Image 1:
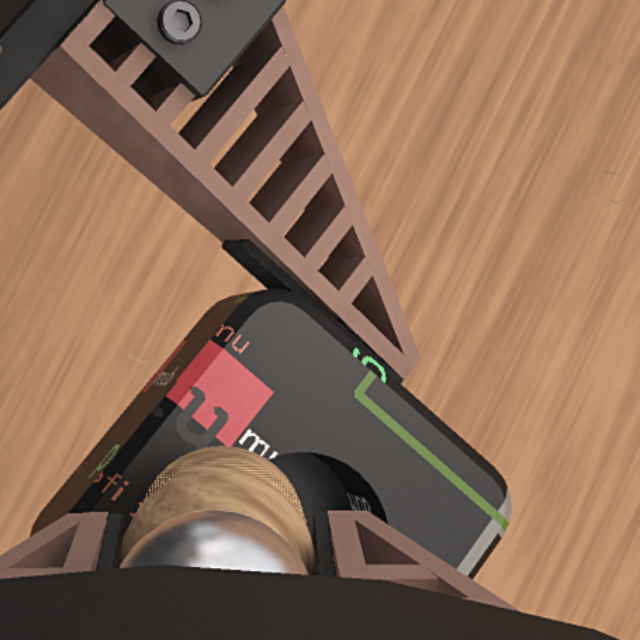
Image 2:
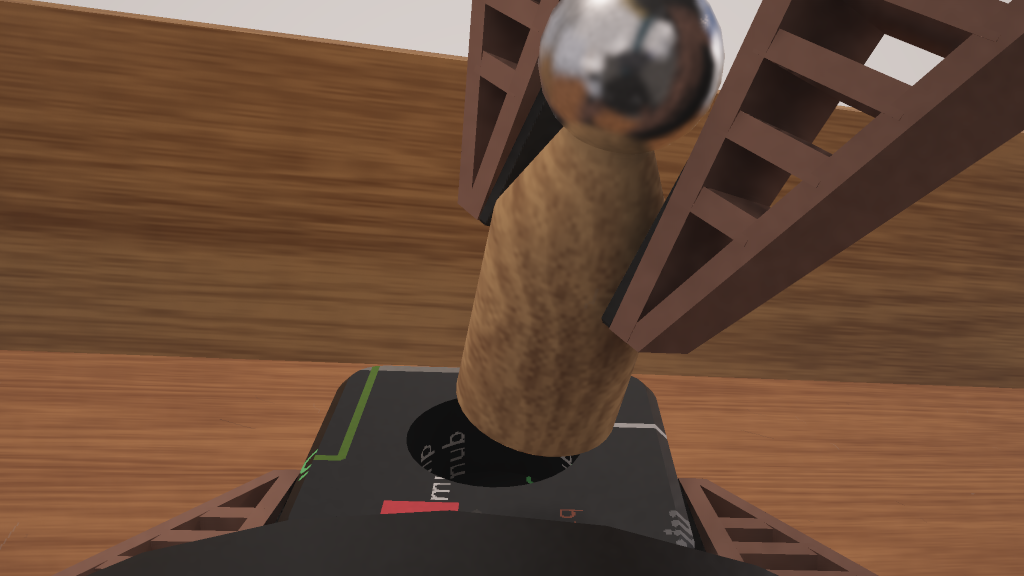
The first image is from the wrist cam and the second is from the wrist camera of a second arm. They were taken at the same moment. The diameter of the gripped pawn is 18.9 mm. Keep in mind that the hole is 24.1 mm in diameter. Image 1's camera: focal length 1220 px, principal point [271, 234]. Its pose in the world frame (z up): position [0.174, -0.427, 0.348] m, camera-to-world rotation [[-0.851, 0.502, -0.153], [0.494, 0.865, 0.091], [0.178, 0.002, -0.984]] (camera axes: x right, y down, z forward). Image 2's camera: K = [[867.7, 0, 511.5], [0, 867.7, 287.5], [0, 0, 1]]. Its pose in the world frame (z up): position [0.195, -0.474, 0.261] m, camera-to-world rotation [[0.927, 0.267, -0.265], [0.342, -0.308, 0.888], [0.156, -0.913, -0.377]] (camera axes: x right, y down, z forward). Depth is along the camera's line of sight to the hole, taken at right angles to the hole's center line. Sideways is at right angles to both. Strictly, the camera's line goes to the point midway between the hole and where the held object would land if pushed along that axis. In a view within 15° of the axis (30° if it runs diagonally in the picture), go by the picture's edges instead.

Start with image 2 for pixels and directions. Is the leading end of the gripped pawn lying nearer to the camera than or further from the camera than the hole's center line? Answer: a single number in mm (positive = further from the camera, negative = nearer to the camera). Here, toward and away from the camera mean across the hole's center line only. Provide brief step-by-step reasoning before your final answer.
Image 2: leading end at [535, 402], hole at [495, 436]
Image 1: leading end at [221, 529], hole at [301, 548]
Let g be the gap along the axis, d the offset away from image 2's camera, and s the offset to the right in image 2
s ≈ 5.0 mm
In image 2 it looks 3.9 mm out along the axis: 0.86 g + 0.52 d - 0.01 s = 3.9
In image 1 it looks -9.1 mm out along the axis: 0.33 g + 0.92 d - 0.19 s = -9.1
Solving: g = 12.7 mm, d = -13.4 mm
Answer: -13.4

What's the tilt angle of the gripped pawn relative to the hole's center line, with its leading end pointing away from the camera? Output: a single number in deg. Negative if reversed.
10

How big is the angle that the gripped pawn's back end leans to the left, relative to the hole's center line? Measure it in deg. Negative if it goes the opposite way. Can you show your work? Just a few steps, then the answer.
Leading end at [535, 402]
30 mm back along its center line: [599, 170]
If it were straight, that would be at [543, 147]
The difference has a component of 54.3 px to the right
At about 9.87 px/mm, that's 54.3 / 9.87 = 5.5 mm
Its back end leans asin(5.5 / 30) = 11° that way, so its leading end points to the left
Answer: -11

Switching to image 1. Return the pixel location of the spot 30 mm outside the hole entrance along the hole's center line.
[389, 592]

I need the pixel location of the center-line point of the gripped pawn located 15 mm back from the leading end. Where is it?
[218, 554]

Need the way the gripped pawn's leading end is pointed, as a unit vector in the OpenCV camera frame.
[-0.02, 0.07, 1.00]

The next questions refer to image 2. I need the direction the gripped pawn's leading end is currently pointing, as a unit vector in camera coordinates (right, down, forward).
[-0.20, 0.83, 0.52]

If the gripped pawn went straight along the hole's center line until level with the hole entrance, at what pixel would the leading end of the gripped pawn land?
[532, 494]

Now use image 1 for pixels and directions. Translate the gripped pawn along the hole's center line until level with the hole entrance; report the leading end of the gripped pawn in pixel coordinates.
[197, 515]
